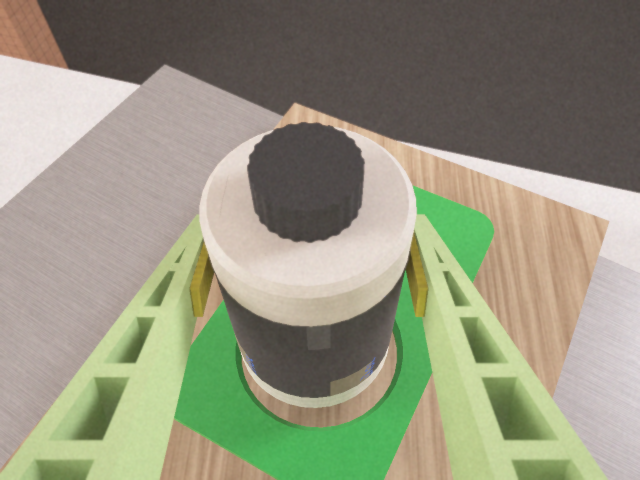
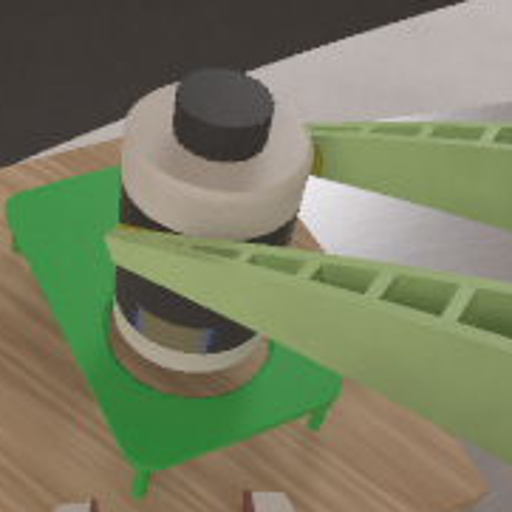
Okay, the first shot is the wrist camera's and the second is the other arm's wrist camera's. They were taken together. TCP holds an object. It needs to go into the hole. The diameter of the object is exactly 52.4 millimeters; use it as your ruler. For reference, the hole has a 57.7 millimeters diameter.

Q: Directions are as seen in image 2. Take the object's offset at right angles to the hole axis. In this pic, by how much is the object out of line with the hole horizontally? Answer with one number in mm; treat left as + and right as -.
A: +1 mm
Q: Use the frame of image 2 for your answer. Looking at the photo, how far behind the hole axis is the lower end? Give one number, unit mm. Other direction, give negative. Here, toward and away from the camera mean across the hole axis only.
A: -1
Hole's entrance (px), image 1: (319, 346)
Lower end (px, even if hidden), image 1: (314, 336)
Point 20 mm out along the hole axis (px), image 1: (318, 322)
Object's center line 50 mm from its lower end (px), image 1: (310, 262)
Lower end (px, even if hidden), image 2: (189, 312)
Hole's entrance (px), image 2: (189, 325)
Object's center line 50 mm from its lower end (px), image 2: (207, 208)
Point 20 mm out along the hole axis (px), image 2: (196, 288)
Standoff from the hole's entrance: 9 mm
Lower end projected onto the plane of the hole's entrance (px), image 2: (187, 327)
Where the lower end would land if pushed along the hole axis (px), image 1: (315, 346)
